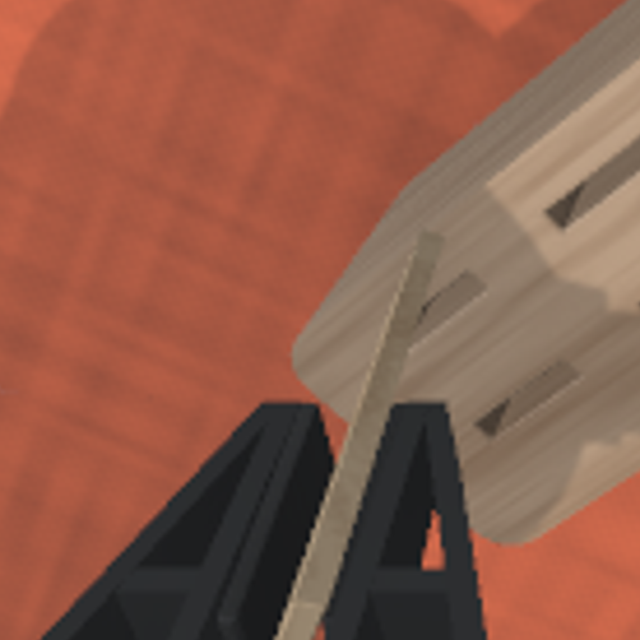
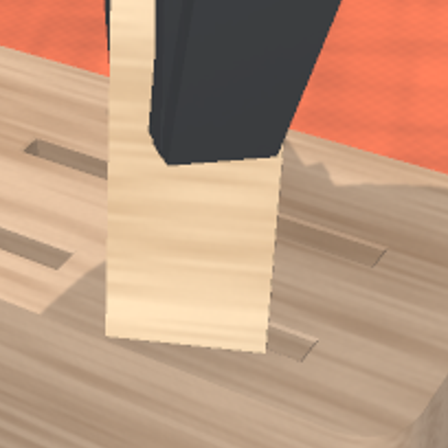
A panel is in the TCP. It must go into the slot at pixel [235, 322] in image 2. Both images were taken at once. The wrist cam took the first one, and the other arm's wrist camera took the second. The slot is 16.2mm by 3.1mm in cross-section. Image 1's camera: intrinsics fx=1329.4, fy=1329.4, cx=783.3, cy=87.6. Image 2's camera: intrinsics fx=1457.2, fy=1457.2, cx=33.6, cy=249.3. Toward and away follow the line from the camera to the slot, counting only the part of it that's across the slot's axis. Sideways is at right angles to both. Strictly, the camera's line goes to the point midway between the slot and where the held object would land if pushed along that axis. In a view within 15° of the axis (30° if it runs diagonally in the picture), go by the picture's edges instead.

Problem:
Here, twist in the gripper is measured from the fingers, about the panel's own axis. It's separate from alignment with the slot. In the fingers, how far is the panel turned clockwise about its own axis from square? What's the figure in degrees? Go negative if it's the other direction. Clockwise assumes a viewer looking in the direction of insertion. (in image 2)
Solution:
24
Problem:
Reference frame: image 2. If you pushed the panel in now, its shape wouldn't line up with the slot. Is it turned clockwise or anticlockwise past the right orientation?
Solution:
It's turned anticlockwise past it.
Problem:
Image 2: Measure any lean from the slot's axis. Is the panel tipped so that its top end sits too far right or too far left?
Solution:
right
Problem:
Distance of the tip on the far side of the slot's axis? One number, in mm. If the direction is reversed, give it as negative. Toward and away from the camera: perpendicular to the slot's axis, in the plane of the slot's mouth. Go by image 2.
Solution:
-3.0
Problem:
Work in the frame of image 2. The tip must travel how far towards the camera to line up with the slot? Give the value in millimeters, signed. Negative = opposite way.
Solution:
-3.0
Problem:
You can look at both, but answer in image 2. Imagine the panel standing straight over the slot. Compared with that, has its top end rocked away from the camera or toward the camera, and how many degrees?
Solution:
Away from the camera, 8 degrees.
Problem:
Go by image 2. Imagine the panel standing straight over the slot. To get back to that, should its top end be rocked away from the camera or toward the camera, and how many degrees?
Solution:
Toward the camera, 8 degrees.
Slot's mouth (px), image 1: (433, 316)
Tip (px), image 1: (414, 280)
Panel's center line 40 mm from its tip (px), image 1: (321, 559)
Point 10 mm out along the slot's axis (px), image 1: (404, 366)
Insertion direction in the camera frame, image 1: [0.09, -0.42, 0.90]
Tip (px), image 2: (186, 338)
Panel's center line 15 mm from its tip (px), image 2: (192, 208)
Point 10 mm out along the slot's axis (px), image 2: (233, 246)
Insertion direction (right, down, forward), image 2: [0.11, 0.77, 0.63]
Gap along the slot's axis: 0.8 mm
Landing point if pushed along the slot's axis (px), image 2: (186, 344)
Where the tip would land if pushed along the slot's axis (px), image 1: (417, 276)
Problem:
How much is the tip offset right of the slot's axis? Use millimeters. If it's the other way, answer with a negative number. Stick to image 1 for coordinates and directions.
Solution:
-4.1
